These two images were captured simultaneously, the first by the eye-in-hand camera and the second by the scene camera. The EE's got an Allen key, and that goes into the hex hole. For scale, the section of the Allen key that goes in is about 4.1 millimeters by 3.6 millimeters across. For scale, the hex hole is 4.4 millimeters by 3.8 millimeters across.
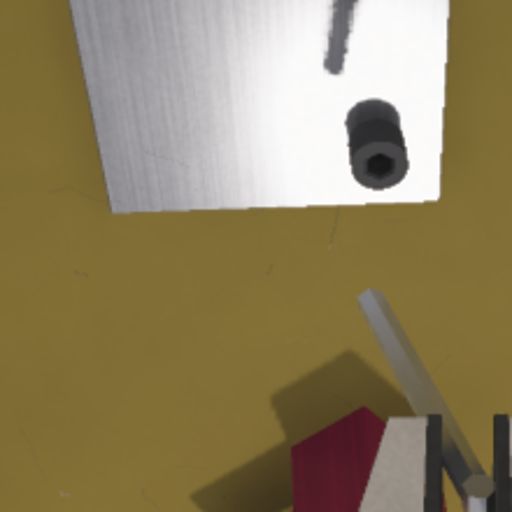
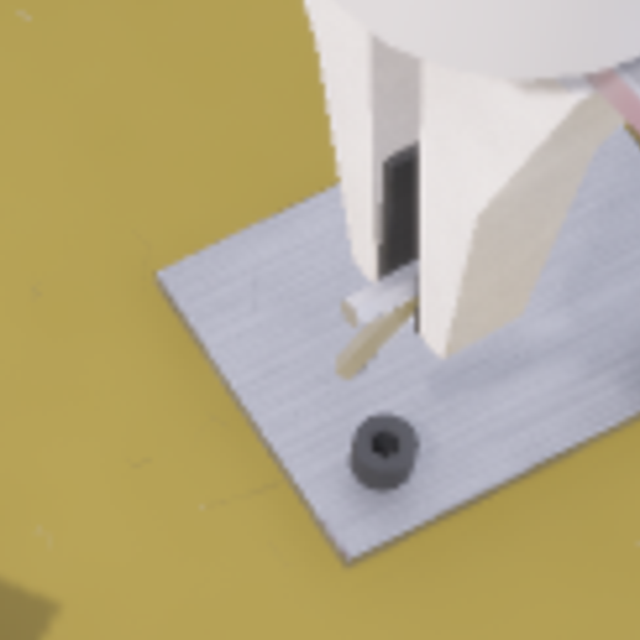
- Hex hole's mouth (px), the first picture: (379, 166)
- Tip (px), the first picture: (369, 298)
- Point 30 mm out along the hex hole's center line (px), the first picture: (399, 299)
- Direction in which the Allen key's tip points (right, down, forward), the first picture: [-0.38, -0.61, 0.70]
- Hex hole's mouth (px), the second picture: (385, 442)
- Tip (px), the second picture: (347, 367)
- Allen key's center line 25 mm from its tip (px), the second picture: (405, 305)
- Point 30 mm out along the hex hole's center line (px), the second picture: (409, 338)
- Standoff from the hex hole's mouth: 22.4 mm
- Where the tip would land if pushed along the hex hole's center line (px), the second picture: (332, 443)
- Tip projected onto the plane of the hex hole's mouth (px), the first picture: (357, 201)
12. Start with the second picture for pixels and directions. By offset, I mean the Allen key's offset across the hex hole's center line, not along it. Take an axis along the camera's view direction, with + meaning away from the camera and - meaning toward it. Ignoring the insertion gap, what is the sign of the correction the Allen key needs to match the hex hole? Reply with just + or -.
+
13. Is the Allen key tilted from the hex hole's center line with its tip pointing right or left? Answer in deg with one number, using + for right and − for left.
-13
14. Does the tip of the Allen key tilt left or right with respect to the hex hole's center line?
Left
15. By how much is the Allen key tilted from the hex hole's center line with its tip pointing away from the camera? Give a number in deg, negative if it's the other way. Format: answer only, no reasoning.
7
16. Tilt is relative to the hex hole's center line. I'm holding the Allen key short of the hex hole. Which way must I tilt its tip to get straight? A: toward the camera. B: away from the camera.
A
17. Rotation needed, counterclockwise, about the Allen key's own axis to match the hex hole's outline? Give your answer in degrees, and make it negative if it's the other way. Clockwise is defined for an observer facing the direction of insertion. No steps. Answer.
-3
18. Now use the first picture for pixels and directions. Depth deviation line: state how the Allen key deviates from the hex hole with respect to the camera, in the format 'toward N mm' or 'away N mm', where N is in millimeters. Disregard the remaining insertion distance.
away 6.1 mm
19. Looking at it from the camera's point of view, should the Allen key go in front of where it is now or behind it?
front
